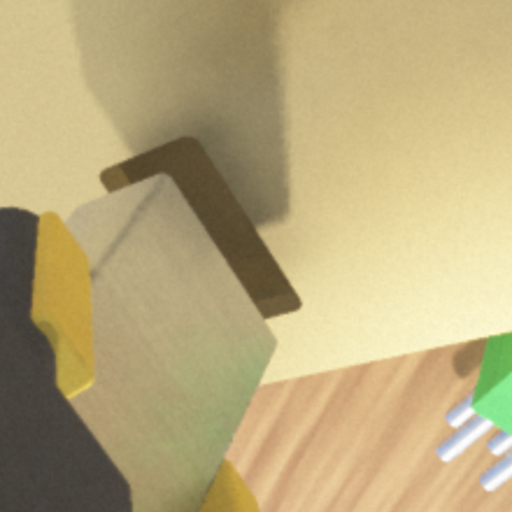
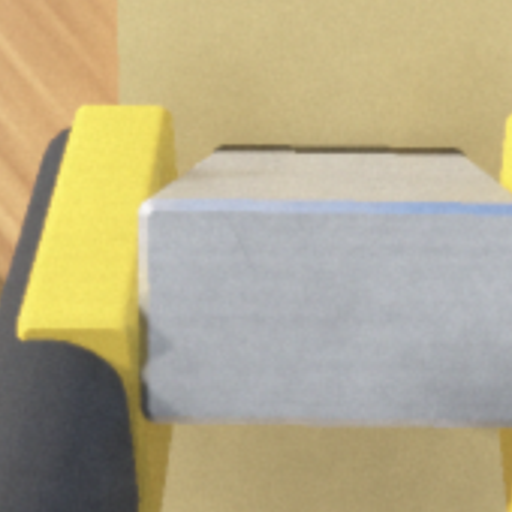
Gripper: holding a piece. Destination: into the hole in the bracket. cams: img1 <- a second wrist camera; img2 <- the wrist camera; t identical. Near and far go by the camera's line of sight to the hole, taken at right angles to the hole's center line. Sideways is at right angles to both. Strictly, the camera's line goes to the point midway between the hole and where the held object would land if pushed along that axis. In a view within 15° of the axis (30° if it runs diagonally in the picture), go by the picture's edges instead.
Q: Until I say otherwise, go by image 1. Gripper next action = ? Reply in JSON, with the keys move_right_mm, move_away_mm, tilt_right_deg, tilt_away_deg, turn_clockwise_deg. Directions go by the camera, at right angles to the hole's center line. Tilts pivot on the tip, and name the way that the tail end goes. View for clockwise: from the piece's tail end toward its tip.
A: {"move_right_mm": 0.1, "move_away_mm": -0.2, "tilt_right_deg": 0, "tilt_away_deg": 0, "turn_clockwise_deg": 0}
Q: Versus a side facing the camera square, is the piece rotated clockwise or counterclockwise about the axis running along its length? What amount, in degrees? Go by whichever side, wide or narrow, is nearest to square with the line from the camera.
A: Clockwise, 32°
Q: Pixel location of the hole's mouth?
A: [199, 239]
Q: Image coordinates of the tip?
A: [177, 273]
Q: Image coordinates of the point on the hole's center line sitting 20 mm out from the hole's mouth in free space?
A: [146, 325]
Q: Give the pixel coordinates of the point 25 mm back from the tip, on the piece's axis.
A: [103, 391]
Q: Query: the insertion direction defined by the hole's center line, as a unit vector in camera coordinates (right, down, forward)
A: [0.43, -0.53, 0.73]
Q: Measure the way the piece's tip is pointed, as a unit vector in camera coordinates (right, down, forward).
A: [0.44, -0.52, 0.73]
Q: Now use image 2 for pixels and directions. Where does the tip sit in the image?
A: [338, 228]
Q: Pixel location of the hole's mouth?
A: [338, 222]
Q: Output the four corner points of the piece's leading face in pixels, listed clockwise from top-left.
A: [215, 158], [462, 161], [459, 296], [215, 293]
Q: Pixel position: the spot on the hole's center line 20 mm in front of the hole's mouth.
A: [338, 242]
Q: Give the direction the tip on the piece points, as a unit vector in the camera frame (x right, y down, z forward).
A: [-0.01, -0.14, 0.99]
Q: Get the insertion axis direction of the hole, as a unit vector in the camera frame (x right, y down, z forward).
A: [-0.01, -0.14, 0.99]
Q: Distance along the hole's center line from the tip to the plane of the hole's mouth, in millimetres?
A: 8.1 mm
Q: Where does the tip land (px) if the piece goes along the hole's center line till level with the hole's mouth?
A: [338, 220]
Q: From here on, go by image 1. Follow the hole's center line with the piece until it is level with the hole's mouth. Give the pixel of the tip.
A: [198, 240]
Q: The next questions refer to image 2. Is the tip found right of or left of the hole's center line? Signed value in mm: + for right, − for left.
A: 0.0
